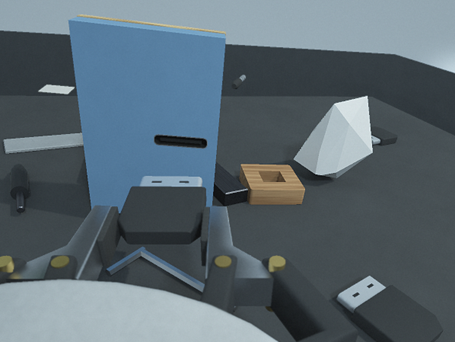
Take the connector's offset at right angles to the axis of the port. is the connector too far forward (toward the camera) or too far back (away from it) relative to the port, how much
too far back, 4 mm
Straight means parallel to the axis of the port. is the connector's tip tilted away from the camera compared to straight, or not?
no
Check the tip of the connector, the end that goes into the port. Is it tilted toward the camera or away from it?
Toward the camera
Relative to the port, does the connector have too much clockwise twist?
No.
